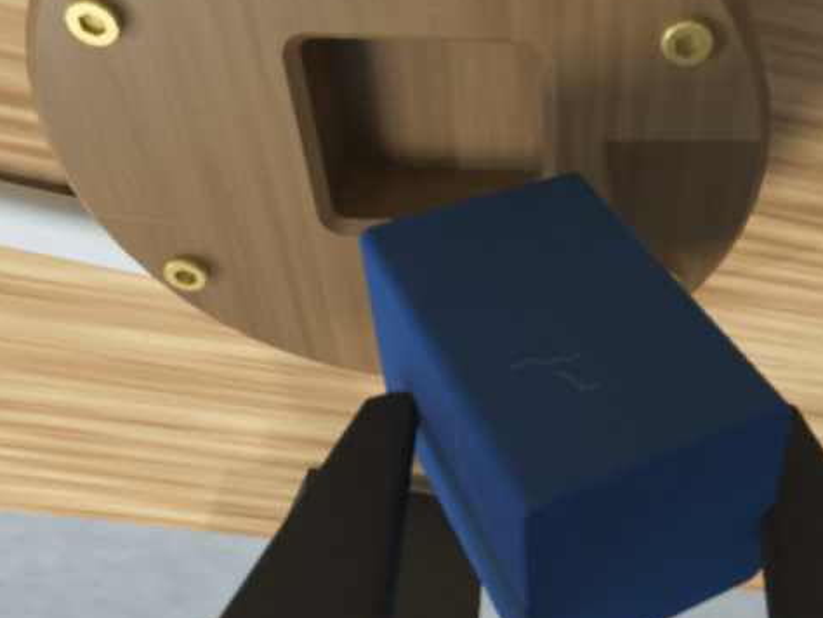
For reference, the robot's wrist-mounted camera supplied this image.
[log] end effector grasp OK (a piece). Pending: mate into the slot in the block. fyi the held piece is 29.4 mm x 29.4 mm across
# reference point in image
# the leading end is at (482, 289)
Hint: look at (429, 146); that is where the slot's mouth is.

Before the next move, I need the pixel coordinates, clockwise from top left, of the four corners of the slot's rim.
(293, 44), (542, 53), (543, 231), (332, 226)

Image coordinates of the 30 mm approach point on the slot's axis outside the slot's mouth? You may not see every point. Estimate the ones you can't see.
(401, 312)

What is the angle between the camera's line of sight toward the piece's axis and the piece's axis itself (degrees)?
43.4

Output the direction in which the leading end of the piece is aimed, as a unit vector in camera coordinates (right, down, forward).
[-0.49, -0.58, 0.65]

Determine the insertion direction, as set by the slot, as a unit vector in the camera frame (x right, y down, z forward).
[-0.03, -0.73, 0.68]

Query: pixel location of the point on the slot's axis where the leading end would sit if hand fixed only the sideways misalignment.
(415, 225)

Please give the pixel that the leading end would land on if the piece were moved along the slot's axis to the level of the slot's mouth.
(490, 210)

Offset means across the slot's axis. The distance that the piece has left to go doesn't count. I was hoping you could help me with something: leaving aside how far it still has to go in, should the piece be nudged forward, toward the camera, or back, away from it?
forward

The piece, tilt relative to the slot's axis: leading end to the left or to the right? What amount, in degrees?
25.4 deg left

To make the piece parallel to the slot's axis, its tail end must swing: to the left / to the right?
left

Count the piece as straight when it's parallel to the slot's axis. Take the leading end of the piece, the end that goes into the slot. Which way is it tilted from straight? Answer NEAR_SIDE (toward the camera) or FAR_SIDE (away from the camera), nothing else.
FAR_SIDE

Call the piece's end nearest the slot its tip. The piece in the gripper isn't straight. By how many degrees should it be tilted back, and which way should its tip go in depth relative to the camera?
11.5°, tip toward the camera
